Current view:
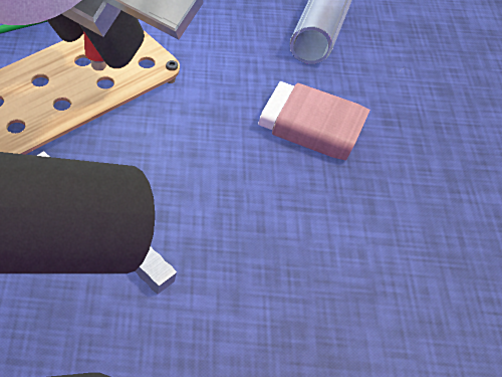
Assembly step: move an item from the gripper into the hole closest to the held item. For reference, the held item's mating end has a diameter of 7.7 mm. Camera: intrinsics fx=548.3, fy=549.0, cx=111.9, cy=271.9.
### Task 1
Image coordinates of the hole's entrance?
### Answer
[105, 82]
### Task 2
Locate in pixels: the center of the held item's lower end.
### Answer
[99, 66]
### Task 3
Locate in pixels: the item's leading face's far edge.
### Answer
[99, 61]
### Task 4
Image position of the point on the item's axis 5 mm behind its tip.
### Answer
[98, 57]
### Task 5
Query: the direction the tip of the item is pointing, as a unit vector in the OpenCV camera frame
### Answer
[0.00, 0.50, 0.86]
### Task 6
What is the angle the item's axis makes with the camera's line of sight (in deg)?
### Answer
50.8
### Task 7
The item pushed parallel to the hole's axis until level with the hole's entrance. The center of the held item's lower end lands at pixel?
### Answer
[99, 77]
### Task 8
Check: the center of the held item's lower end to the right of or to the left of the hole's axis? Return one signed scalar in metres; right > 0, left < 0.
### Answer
-0.0029
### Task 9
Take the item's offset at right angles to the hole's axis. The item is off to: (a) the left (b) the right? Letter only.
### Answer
a
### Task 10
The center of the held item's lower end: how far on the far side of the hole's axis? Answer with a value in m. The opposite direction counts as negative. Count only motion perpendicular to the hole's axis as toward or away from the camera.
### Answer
0.0037
